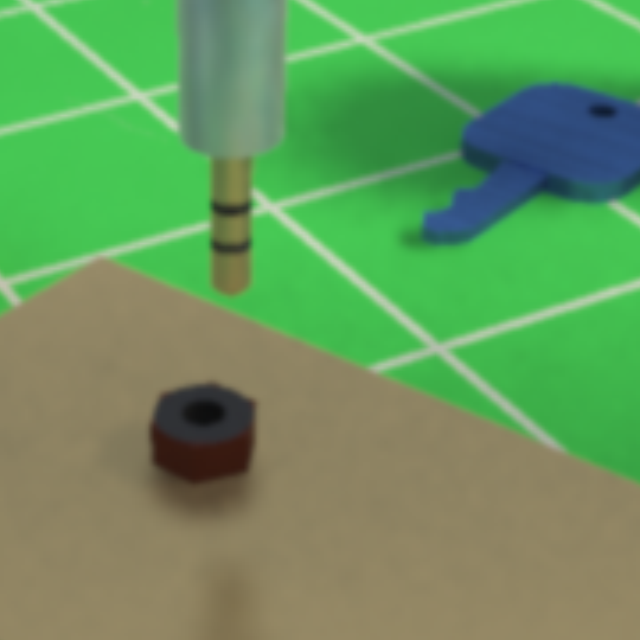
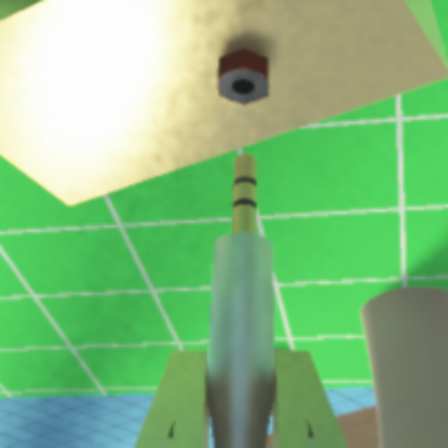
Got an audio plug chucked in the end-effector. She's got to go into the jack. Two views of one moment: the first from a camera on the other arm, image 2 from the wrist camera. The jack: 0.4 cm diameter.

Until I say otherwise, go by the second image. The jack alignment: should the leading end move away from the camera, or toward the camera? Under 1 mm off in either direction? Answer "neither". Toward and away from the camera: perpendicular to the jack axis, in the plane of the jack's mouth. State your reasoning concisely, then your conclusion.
The second image: leading end at (245, 158), jack at (243, 86)
The first image: leading end at (230, 288), jack at (203, 413)
Let g be the gap along the axis, d the offset away from the second image's camera, and s the offset to the right in the second image
s ≈ 0.7 mm
In the second image it looks 10.7 mm out along the axis: 0.78 g + 0.63 d = 10.7
In the first image it looks 2.3 mm across the axis (right is positive): 0.95 d - 0.31 s = 2.3
Solving: g = 11.6 mm, d = 2.6 mm
=> Toward
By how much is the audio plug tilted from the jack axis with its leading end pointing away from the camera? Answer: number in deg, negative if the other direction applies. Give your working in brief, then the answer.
If it were straight, the audio plug would be seen about 57° from end-on
It's seen about 57° from end-on
Its rear end leans 57 - 57 = 0°
=> 0
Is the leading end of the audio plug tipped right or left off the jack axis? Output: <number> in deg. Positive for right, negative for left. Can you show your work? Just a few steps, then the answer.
Leading end at (245, 158)
30 mm back along its center line: (240, 380)
If it were straight, that would be at (240, 380)
The difference has a component of 0.0 px right
At about 8.34 px/mm, that's 0.0 / 8.34 = 0.0 mm
Its rear end leans asin(0.0 / 30) = 0° that way
=> 0
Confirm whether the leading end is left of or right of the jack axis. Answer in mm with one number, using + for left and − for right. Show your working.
Leading end at (245, 158), jack at (243, 86)
Gap along the axis ≈ 11.6 mm
Pushed straight in, it lands at (247, 97)
Its miss has a component of 4.1 px right
Scale that way ≈ 5.93 px/mm
Offset = 4.1 / 5.93 = 0.7 mm
=> -0.7
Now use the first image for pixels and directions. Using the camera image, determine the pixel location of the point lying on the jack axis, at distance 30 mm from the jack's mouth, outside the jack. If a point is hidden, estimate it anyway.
(201, 90)
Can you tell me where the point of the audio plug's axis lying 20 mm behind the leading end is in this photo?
(231, 61)
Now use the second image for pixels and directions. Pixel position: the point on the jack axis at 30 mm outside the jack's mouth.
(238, 270)
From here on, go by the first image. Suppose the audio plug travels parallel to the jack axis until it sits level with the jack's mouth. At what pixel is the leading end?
(230, 403)
